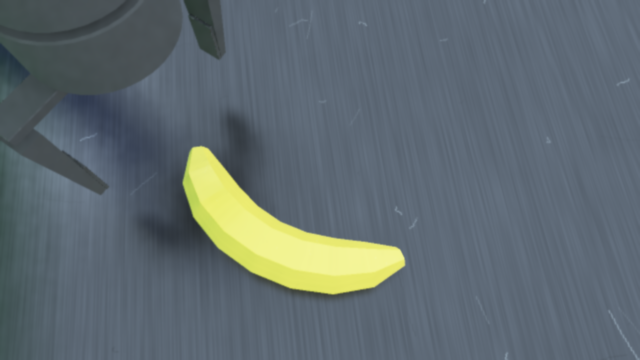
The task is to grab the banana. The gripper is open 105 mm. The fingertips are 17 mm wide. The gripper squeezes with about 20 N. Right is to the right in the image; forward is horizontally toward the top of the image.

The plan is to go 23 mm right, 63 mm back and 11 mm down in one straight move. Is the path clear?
Yes
